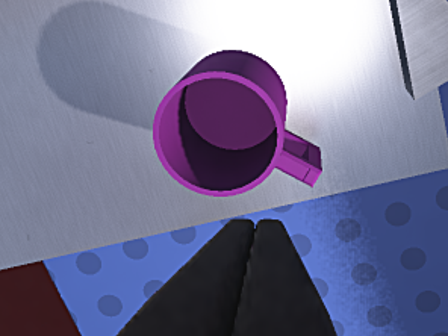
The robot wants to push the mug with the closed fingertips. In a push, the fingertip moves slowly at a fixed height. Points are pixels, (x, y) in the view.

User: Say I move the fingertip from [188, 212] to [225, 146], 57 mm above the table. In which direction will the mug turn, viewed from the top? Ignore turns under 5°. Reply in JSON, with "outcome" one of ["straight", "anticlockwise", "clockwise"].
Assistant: {"outcome": "straight"}
